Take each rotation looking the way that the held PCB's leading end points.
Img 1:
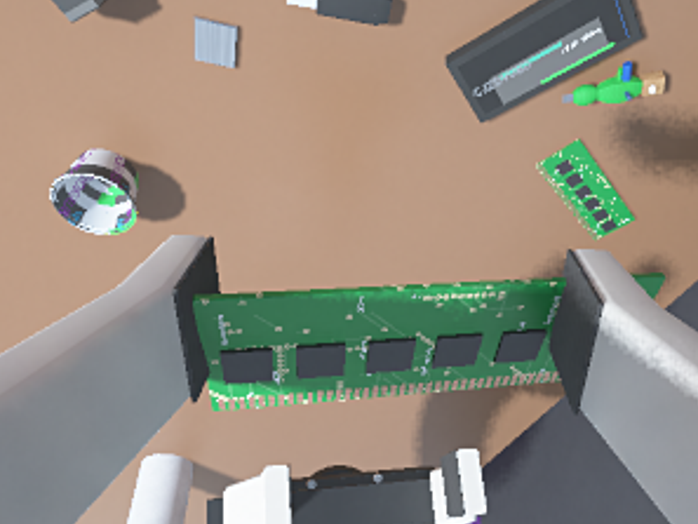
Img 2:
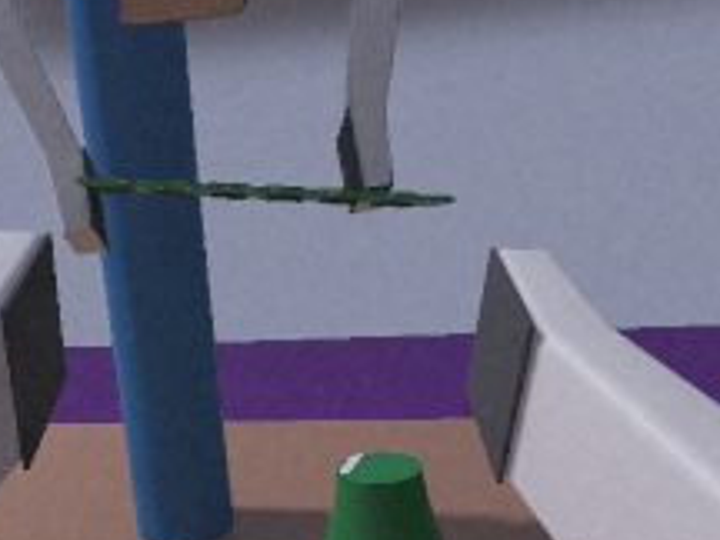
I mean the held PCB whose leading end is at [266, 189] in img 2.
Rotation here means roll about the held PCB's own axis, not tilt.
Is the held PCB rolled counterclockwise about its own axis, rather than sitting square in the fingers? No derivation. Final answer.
yes
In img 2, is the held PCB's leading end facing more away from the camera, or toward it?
toward
